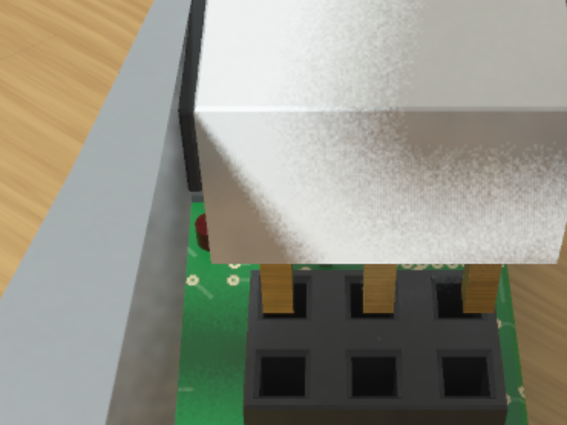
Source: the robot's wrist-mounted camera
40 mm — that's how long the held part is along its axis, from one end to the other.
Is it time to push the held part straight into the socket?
Yes. It's lined up and straight, so guide it straight in.
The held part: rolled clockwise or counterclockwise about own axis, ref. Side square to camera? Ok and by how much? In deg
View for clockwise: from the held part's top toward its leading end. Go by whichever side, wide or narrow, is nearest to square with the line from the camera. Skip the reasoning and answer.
Counterclockwise, 4°
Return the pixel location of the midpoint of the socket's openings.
[373, 334]
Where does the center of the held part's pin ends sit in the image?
[376, 260]
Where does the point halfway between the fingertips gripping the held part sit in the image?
[384, 33]
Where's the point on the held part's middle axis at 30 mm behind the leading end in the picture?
[384, 88]
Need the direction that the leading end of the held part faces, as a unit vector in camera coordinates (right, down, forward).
[0.00, 0.71, 0.71]
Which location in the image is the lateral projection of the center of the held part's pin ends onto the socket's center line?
[376, 260]
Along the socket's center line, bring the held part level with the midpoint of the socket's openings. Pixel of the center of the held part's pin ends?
[373, 334]
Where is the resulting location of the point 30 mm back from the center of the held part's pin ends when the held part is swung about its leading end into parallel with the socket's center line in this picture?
[384, 88]
